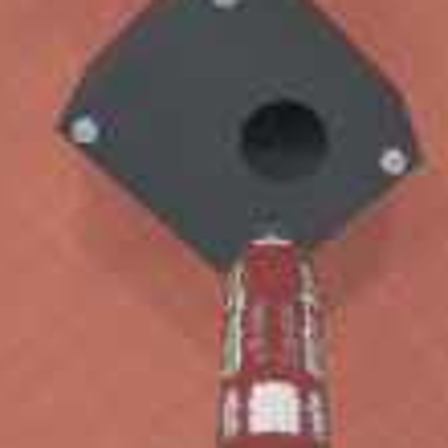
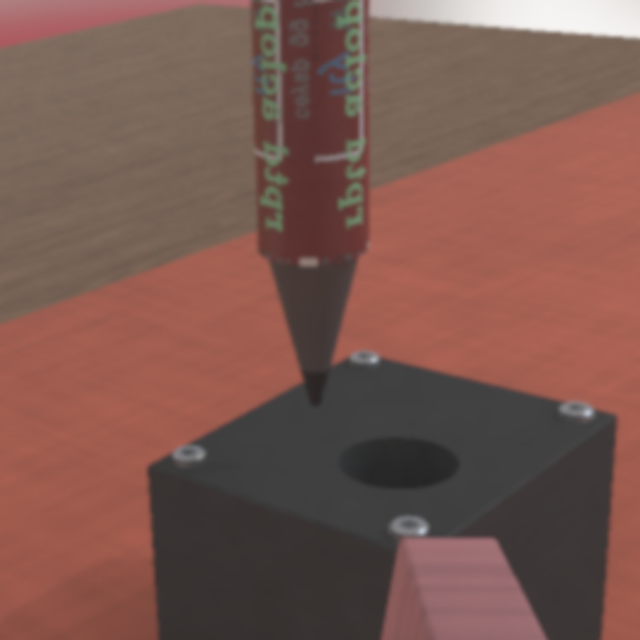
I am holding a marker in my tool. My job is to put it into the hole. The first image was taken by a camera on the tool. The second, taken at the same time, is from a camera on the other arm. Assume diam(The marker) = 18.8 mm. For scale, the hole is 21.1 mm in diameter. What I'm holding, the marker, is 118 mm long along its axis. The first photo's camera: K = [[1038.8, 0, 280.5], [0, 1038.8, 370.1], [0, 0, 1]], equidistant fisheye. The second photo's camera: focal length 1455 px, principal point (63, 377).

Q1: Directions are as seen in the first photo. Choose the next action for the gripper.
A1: Move the marker 3.4 mm right and 14.0 mm toward the camera. Then slide it straight in.
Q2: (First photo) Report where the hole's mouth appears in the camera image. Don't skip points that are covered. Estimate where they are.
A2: (284, 142)
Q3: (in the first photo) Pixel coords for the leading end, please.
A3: (271, 216)
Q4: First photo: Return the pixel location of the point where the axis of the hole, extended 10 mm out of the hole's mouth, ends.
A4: (284, 158)
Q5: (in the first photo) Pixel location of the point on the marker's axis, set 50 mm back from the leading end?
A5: (272, 333)
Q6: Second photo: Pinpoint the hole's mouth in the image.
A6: (398, 462)
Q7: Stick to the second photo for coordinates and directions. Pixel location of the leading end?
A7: (315, 404)
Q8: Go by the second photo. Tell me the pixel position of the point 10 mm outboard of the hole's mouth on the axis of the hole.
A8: (398, 411)
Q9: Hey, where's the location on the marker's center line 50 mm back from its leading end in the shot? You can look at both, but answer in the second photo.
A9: (311, 127)
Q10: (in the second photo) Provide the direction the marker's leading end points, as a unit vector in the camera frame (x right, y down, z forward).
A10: [0.08, 0.92, 0.38]
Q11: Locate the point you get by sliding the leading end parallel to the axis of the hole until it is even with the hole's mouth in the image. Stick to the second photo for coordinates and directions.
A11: (316, 461)
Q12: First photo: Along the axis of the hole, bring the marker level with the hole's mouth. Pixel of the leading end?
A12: (271, 196)
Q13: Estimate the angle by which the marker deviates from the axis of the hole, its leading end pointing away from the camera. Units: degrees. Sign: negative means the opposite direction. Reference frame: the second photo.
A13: 0
